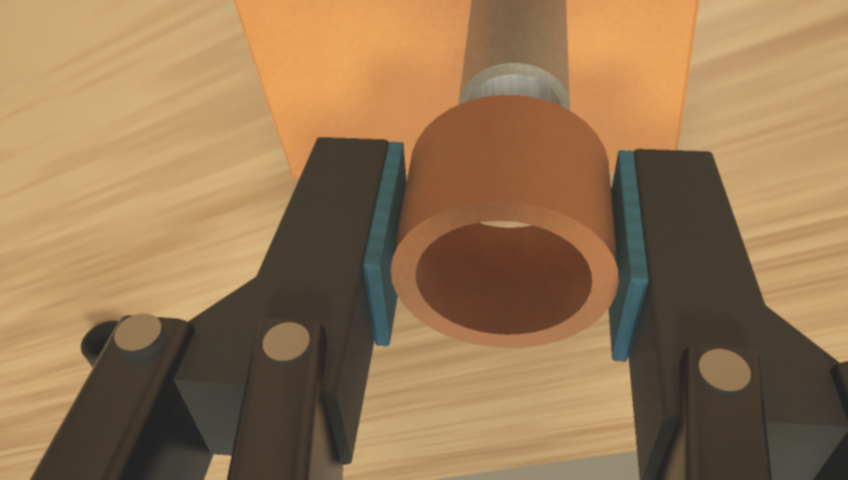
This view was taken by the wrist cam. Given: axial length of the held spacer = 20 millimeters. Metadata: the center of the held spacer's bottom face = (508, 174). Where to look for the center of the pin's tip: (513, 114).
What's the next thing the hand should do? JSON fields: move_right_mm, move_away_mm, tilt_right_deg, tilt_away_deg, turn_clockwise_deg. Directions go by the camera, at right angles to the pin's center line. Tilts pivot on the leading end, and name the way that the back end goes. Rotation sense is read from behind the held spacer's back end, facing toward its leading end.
{"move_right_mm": 0.3, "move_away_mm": 0.2, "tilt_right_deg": 0, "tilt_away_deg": 0, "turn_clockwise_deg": 0}
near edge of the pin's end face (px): (515, 74)
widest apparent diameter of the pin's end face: 97 px
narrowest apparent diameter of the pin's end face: 77 px
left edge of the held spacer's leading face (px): (410, 170)
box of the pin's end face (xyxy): [465, 74, 561, 151]
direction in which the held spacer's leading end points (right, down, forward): [0.11, -0.73, 0.68]
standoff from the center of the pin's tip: 13.5 mm
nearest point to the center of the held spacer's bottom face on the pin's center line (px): (510, 175)
